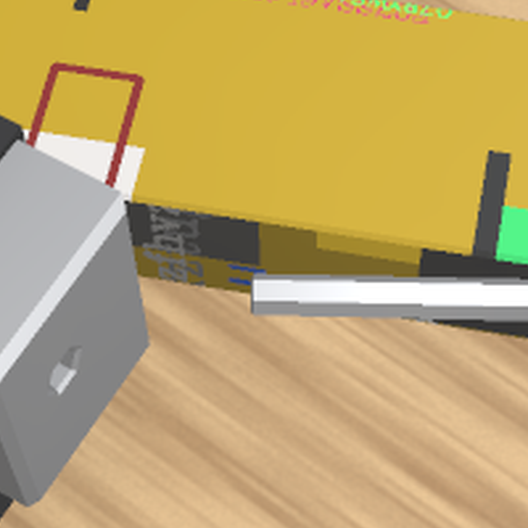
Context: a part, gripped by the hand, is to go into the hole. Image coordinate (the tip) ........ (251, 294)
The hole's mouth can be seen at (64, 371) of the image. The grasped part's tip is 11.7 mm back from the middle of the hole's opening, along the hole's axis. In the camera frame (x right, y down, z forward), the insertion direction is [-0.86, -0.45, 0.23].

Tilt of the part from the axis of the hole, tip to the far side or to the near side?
near side

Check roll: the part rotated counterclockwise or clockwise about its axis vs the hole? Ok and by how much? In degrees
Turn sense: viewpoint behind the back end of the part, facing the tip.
Hard to tell from this view: probably between 9° counterclockwise and 38° counterclockwise. I'd look again from closer, or from another side.

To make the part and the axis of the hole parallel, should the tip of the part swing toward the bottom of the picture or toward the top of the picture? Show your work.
Tip at (251, 294)
20 mm back along its center line: (447, 298)
If it were straight, that would be at (424, 382)
The difference has a component of 88.0 px toward the top of the picture
At about 9.92 px/mm, that's 88.0 / 9.92 = 8.9 mm
Its back end leans asin(8.9 / 20) = 26° that way, so its tip points toward the bottom of the picture
Answer: up

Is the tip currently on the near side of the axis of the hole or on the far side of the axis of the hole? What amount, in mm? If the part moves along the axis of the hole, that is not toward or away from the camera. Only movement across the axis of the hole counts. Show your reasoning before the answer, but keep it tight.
Tip at (251, 294), hole at (64, 371)
Gap along the axis ≈ 11.7 mm
Pushed straight in, it lands at (154, 244)
Its miss has a component of 20.3 px to the far side
Scale that way ≈ 3.39 px/mm
Offset = 20.3 / 3.39 = 6.0 mm
Answer: far side, 6.0 mm

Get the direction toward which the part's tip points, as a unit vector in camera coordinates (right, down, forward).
[-1.00, -0.02, 0.02]
